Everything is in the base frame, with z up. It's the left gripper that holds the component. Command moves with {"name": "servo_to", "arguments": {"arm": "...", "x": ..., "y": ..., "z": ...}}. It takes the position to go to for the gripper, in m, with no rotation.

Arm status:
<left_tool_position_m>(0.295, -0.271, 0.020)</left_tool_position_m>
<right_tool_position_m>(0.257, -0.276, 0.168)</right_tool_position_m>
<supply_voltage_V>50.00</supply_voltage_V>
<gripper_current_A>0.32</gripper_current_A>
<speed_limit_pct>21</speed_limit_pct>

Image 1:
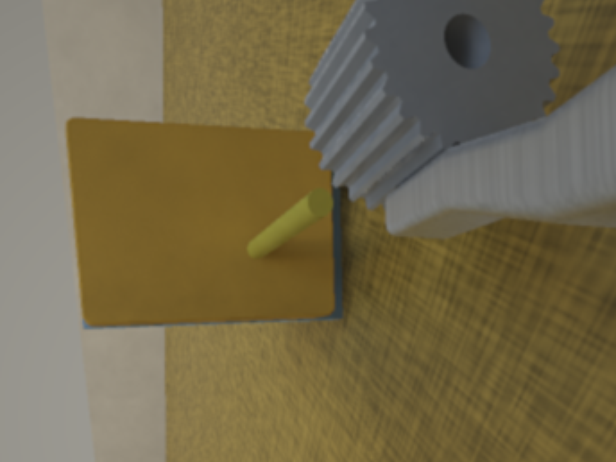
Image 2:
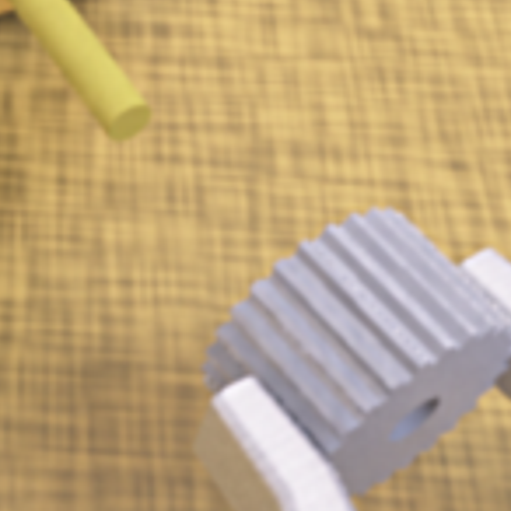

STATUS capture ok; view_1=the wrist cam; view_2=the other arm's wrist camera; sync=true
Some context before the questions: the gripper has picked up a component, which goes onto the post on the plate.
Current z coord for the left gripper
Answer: 0.020
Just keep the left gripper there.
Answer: {"name": "servo_to", "arguments": {"arm": "left", "x": 0.295, "y": -0.271, "z": 0.020}}
